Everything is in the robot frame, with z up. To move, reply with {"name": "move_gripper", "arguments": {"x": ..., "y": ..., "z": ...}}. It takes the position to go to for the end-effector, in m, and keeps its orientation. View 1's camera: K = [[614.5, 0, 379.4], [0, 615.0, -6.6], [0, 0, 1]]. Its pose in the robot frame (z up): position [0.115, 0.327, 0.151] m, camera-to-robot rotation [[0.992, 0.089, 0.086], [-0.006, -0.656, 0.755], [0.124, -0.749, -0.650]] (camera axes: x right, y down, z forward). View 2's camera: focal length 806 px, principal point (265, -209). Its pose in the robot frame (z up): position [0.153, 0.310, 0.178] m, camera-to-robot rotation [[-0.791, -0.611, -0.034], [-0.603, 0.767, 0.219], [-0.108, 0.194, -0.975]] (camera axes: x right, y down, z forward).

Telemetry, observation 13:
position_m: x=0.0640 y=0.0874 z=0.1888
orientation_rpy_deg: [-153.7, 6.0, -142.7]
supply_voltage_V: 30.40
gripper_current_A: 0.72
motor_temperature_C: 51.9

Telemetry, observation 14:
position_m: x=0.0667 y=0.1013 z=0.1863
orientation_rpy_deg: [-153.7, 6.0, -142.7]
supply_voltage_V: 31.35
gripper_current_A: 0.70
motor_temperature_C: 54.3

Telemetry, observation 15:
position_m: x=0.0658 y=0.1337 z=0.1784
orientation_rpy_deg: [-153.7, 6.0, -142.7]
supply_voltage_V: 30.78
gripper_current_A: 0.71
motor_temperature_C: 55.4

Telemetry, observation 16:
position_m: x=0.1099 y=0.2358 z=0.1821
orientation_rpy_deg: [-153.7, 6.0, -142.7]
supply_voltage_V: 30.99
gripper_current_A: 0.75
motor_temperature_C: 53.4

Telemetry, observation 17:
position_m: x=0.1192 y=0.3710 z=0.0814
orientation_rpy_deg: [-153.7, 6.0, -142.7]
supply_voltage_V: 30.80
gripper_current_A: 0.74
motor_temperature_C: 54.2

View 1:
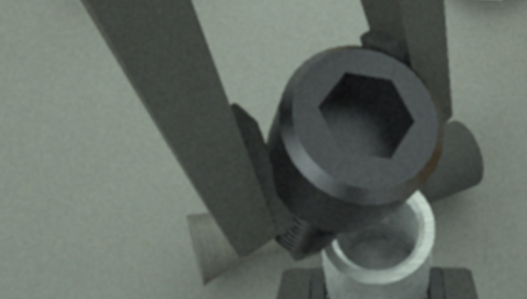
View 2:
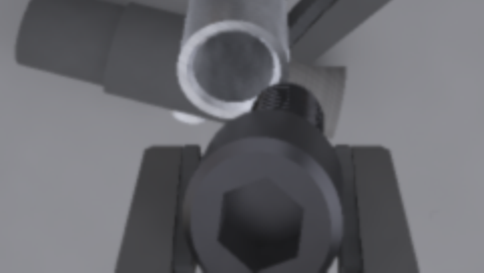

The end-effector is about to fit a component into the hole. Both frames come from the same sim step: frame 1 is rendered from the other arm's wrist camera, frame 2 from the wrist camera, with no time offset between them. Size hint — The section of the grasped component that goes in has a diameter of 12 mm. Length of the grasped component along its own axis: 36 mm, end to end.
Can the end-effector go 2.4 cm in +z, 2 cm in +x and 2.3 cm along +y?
{"name": "move_gripper", "arguments": {"x": 0.1392, "y": 0.3940, "z": 0.1054}}
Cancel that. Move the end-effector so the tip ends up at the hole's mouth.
{"name": "move_gripper", "arguments": {"x": 0.1305, "y": 0.3704, "z": 0.0808}}
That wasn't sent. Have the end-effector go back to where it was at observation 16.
{"name": "move_gripper", "arguments": {"x": 0.1099, "y": 0.2358, "z": 0.1821}}
